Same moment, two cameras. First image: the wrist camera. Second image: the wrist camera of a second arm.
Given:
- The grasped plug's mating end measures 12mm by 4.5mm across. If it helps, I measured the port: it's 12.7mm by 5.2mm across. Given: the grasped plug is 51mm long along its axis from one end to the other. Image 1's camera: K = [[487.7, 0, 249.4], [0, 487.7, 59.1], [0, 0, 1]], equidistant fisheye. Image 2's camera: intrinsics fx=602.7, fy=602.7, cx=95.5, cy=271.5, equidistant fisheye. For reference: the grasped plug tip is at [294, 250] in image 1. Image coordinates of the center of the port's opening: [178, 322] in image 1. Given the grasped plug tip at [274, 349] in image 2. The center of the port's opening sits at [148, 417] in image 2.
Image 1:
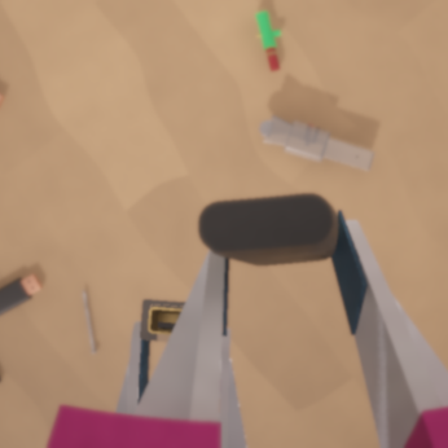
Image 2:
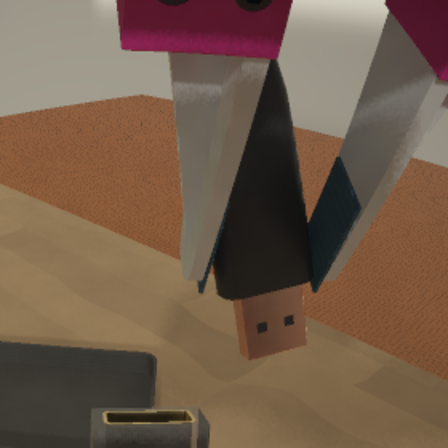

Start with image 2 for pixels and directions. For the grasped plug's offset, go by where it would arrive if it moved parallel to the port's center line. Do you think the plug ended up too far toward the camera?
No
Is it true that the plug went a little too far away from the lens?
Yes
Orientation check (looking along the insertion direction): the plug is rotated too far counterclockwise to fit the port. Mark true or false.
True
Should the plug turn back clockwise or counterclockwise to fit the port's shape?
clockwise
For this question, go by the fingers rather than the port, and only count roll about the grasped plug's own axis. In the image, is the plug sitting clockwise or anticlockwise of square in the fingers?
anticlockwise
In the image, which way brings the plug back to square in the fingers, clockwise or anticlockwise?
clockwise
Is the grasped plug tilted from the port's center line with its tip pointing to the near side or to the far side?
Far side
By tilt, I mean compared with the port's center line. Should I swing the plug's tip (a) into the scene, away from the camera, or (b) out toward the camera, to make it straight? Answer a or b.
b
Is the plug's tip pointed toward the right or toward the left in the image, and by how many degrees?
Toward the right, 10°
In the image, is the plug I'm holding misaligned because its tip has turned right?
Yes
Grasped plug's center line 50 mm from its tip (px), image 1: [265, 224]
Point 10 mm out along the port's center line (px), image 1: [174, 319]
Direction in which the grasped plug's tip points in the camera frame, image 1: [0.16, 0.44, 0.88]
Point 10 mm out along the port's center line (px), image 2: [150, 353]
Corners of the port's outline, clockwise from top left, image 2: [105, 412], [186, 411], [193, 421], [107, 423]
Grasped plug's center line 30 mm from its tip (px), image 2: [252, 187]
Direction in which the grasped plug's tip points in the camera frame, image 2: [0.20, 0.96, 0.21]
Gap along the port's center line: 7 mm
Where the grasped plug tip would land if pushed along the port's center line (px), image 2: [271, 384]
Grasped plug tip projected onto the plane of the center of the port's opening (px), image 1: [290, 256]
